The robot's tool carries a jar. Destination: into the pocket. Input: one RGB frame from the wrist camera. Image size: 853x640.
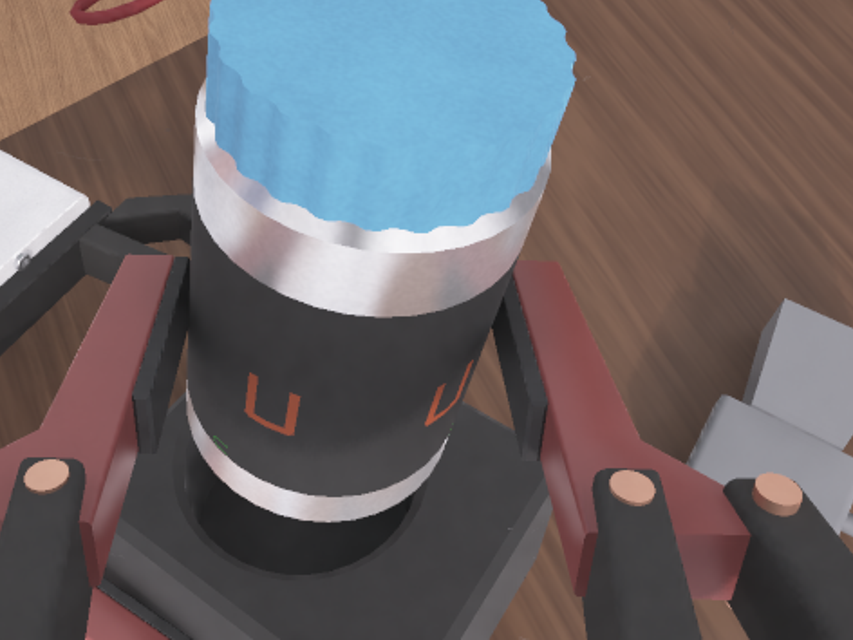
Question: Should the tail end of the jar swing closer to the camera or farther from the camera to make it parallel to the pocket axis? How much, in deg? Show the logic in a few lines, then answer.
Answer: Leading end at [317, 404]
50 mm back along its center line: [359, 200]
If it were straight, that would be at [315, 196]
The difference has a component of 2.7 px closer to the camera
At about 5.01 px/mm, that's 2.7 / 5.01 = 0.5 mm
Its tail end leans asin(0.5 / 50) = 1° that way, so its leading end points farther from the camera
So: Farther, 1°

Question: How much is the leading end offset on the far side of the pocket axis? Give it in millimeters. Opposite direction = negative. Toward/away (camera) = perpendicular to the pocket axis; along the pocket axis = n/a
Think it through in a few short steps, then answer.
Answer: Leading end at [317, 404], pocket at [301, 455]
Gap along the axis ≈ 30.4 mm
Pushed straight in, it lands at [319, 493]
Its miss has a component of 38.4 px closer to the camera
Scale that way ≈ 4.5 px/mm
Offset = 38.4 / 4.5 = 8.5 mm
So: -8.5

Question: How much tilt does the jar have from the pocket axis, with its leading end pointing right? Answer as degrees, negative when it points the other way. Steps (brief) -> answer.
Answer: Leading end at [317, 404]
50 mm back along its center line: [359, 200]
If it were straight, that would be at [315, 196]
The difference has a component of 44.1 px right
At about 7.27 px/mm, that's 44.1 / 7.27 = 6.1 mm
Its tail end leans asin(6.1 / 50) = 7° that way, so its leading end points left
So: -7

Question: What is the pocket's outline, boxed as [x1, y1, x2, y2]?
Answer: [183, 359, 418, 570]

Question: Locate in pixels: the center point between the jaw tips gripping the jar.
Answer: [340, 284]

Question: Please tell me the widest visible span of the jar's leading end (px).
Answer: 238 px

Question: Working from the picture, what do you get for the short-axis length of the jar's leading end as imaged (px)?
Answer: 200 px

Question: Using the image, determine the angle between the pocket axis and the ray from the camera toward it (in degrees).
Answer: 31°

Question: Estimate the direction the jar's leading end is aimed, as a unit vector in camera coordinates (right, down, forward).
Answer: [-0.12, 0.71, 0.69]

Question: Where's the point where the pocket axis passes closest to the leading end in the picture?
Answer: [297, 365]
